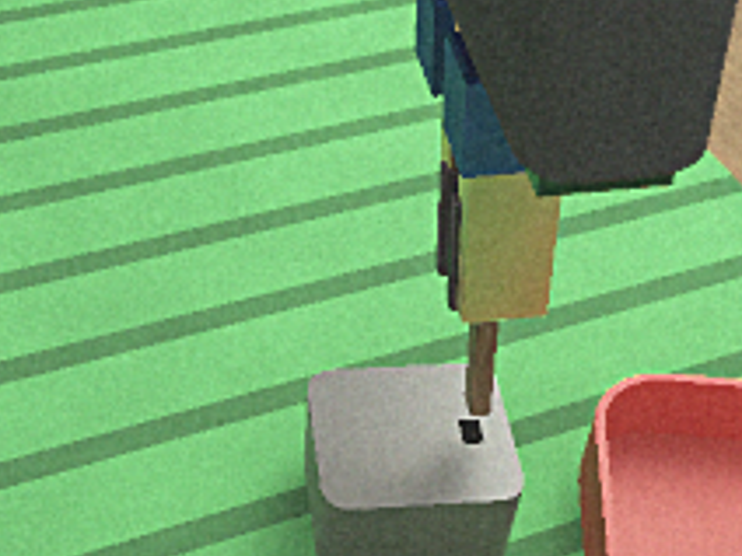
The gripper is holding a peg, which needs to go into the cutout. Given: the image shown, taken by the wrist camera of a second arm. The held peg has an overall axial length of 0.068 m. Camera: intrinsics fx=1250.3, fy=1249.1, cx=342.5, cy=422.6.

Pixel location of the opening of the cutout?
[471, 431]
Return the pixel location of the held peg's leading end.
[477, 405]
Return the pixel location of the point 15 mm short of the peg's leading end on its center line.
[480, 362]
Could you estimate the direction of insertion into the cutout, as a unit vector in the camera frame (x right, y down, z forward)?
[-0.06, 0.67, 0.74]
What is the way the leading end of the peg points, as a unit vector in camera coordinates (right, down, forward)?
[0.02, 0.72, 0.69]
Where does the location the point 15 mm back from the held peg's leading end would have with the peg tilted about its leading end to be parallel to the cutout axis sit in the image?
[485, 365]
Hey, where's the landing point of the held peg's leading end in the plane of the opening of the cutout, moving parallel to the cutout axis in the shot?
[471, 433]
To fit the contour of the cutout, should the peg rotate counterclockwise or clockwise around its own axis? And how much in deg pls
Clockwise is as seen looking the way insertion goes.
Can't tell exactly from this view: probably between 30° clockwise and 6° counterclockwise. A closer look or another angle would help.
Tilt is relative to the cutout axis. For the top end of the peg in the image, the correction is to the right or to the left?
right
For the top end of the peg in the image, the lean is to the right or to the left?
left
